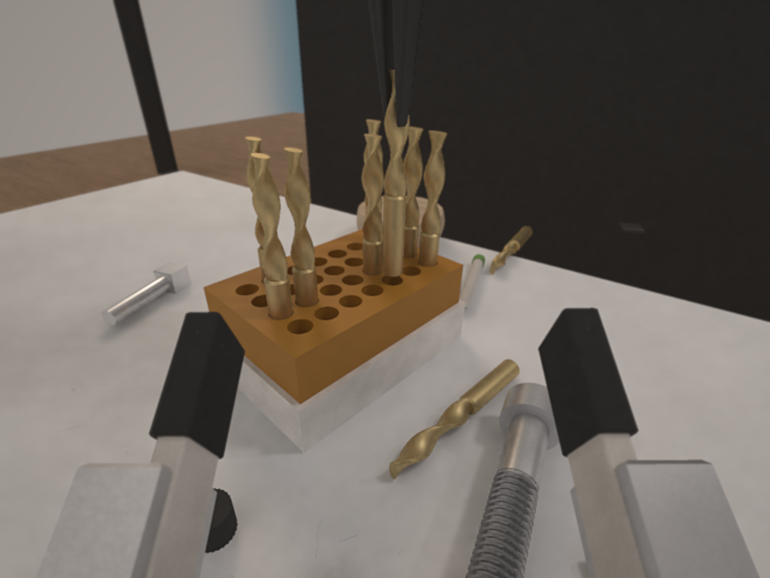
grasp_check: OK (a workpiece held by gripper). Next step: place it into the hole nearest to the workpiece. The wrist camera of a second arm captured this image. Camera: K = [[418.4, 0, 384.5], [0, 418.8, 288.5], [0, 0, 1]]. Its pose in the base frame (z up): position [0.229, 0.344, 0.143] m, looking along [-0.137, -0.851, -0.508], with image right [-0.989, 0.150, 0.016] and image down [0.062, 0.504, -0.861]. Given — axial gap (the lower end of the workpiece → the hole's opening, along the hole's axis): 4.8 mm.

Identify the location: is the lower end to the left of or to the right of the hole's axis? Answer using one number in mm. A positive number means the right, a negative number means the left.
-0.1
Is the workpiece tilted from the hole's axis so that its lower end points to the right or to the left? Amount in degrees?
0°
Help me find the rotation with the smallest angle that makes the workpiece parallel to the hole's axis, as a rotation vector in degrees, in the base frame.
[0, 0, 0]
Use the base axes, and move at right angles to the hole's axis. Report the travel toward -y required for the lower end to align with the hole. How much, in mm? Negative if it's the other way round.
0.0
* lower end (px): (392, 273)
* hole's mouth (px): (392, 280)
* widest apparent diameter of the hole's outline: 22 px
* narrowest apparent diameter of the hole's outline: 11 px
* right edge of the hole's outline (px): (403, 280)
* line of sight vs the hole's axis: 61°
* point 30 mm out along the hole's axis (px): (393, 234)
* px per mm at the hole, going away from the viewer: 0.8
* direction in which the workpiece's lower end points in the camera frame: [-0.02, 0.86, 0.51]
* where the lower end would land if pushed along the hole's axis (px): (392, 280)
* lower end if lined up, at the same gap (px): (392, 273)
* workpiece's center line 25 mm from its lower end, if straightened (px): (393, 235)
